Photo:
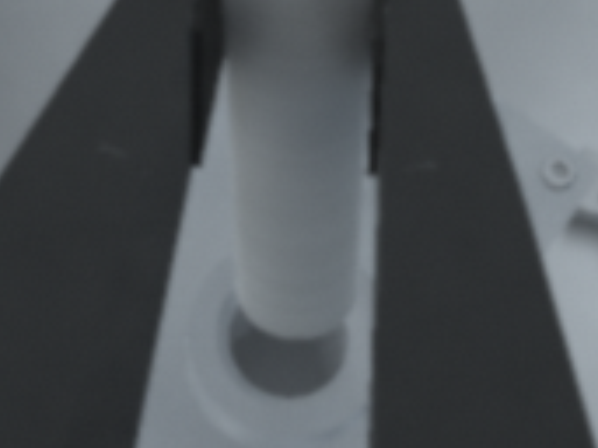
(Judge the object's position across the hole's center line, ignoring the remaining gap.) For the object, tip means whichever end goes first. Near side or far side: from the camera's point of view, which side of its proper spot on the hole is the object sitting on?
Far side

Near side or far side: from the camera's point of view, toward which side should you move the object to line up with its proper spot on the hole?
Near side

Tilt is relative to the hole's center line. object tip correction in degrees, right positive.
-11

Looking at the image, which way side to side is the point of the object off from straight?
Right

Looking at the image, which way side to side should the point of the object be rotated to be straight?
Left

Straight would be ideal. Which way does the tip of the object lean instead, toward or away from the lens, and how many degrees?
Toward the lens, 11°

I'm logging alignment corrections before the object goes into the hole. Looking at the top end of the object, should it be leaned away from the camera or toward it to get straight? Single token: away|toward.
toward

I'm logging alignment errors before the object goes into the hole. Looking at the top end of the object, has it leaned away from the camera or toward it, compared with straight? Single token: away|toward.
away

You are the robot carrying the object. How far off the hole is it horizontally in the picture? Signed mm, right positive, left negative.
-1.4 mm
